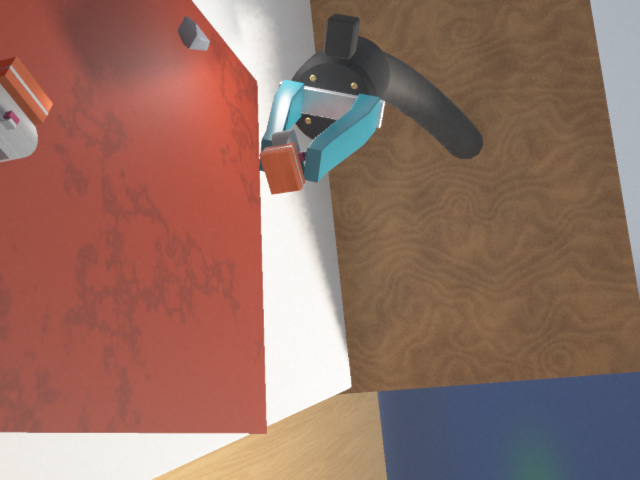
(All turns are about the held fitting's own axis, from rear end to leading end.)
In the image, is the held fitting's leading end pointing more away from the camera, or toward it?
Toward

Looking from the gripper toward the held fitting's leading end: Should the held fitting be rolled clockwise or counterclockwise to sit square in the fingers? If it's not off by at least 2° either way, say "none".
Counterclockwise
